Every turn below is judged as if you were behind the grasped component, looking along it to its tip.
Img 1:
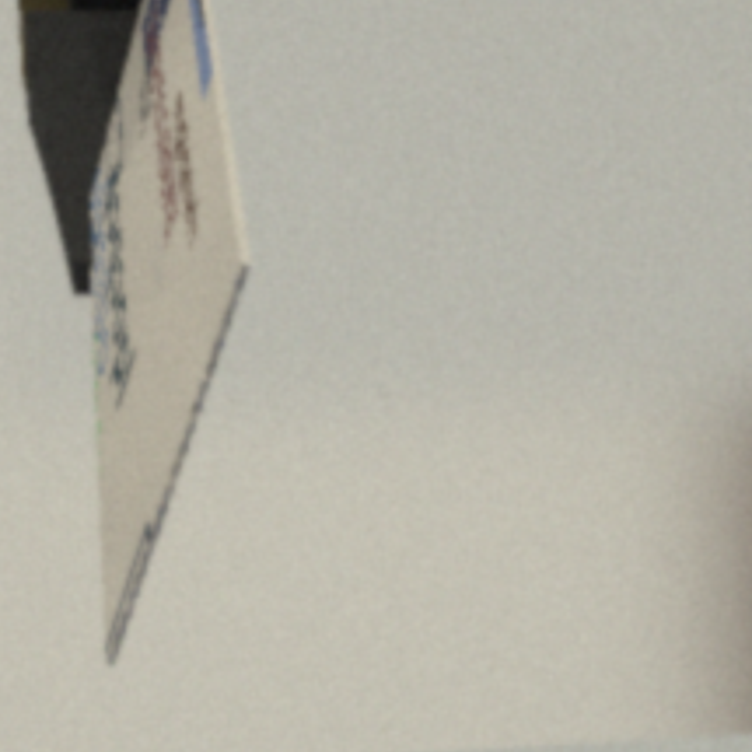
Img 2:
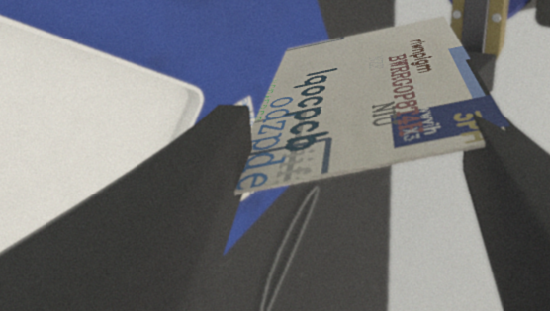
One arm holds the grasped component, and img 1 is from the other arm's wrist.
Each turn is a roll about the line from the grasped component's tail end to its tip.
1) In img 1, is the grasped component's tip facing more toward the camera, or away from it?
toward
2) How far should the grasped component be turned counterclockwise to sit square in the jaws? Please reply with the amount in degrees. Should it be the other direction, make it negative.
-14
